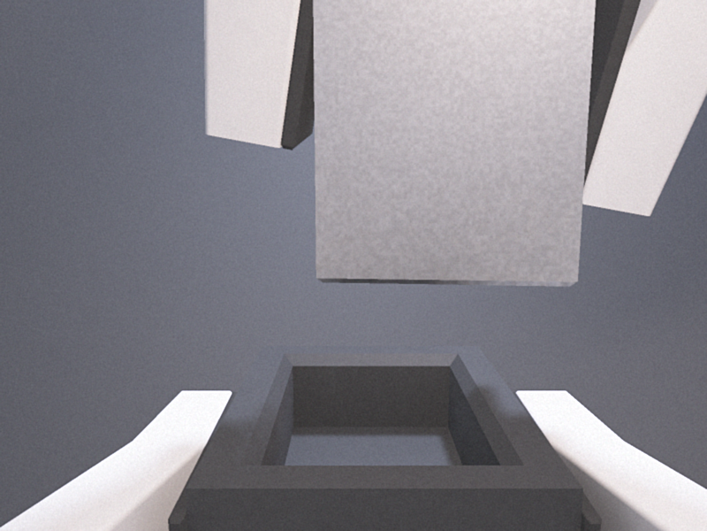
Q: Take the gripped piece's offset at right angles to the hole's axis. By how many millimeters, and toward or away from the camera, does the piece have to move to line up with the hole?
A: 5.6 mm away from the camera.

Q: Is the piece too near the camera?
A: Yes

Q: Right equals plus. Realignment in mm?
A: -9.0 mm
